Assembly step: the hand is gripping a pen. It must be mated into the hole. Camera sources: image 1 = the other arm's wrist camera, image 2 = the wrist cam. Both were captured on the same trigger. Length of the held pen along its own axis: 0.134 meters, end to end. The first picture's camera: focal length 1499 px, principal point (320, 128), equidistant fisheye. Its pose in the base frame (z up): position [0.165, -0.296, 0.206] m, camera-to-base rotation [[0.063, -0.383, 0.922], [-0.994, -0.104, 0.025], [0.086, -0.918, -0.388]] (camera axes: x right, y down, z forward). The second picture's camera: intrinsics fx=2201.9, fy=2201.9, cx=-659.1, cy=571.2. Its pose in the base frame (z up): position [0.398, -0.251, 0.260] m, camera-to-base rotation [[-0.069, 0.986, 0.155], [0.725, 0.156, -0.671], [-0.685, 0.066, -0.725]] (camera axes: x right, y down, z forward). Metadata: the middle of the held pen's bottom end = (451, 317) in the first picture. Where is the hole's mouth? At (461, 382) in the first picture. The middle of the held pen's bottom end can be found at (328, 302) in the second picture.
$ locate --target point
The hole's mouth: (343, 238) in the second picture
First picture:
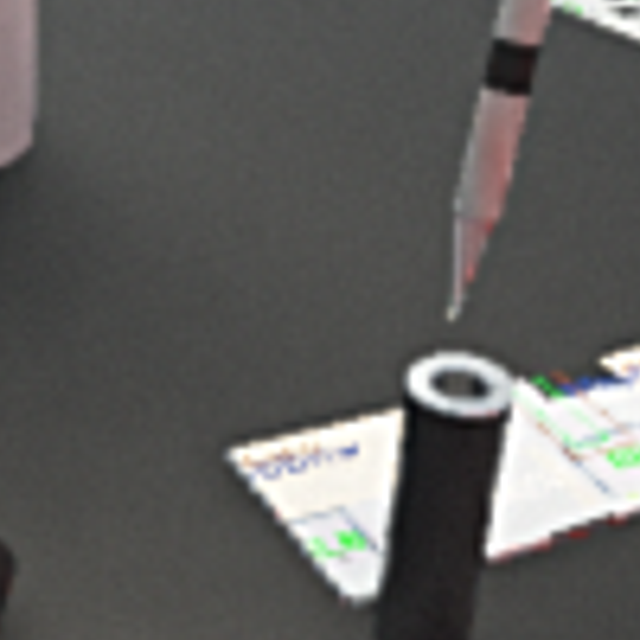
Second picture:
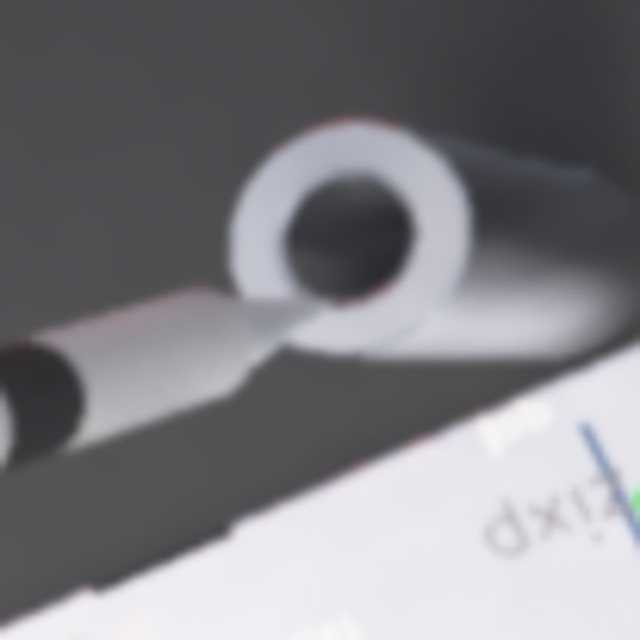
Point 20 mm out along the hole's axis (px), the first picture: (476, 285)
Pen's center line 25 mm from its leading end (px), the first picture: (483, 184)
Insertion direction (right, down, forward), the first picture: [-0.09, 0.92, 0.39]
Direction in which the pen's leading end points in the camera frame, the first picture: [-0.20, 0.96, 0.21]
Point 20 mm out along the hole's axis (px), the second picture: (253, 227)
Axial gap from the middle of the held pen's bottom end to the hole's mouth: 10 mm
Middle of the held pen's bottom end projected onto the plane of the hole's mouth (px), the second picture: (371, 305)
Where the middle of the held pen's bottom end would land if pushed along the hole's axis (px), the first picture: (444, 365)
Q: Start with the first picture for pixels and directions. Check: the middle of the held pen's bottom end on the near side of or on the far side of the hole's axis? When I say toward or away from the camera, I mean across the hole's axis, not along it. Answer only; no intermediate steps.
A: Far side
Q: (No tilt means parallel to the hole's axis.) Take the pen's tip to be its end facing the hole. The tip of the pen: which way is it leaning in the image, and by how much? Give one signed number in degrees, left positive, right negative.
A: 5°
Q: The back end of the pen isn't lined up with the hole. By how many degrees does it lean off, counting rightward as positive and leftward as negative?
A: +5°
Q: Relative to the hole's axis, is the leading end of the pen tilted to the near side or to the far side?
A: Near side
